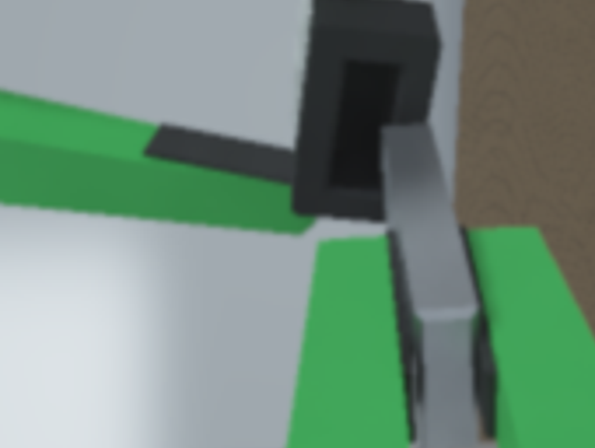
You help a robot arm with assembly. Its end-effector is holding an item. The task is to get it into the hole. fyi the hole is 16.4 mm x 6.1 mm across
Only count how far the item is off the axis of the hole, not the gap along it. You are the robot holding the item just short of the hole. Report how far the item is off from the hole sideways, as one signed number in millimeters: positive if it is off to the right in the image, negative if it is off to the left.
+4.3 mm

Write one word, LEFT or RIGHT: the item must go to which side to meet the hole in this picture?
LEFT

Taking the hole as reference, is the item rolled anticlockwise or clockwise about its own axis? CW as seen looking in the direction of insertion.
Anticlockwise

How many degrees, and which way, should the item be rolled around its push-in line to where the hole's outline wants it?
10.5° clockwise.

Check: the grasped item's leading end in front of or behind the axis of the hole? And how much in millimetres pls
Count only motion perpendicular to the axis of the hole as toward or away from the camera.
7.2 mm behind

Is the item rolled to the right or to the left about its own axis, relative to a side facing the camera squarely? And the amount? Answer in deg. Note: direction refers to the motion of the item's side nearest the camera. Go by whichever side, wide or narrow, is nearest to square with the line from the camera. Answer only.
7.9 deg right

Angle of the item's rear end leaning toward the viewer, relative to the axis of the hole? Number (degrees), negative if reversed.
+0.7

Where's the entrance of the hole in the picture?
[363, 130]

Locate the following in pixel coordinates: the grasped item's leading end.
[408, 183]

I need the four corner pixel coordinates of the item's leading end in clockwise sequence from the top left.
[387, 129], [424, 126], [427, 235], [392, 238]

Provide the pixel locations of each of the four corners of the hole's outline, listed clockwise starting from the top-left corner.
[346, 61], [401, 67], [380, 194], [327, 189]

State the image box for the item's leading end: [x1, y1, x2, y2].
[387, 126, 427, 238]

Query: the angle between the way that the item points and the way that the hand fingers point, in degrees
1.4

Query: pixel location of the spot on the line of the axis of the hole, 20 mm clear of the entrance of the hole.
[372, 229]

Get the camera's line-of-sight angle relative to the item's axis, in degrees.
31.1

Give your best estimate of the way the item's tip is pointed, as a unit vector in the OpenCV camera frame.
[-0.04, -0.45, 0.89]

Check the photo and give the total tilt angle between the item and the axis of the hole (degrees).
1.8
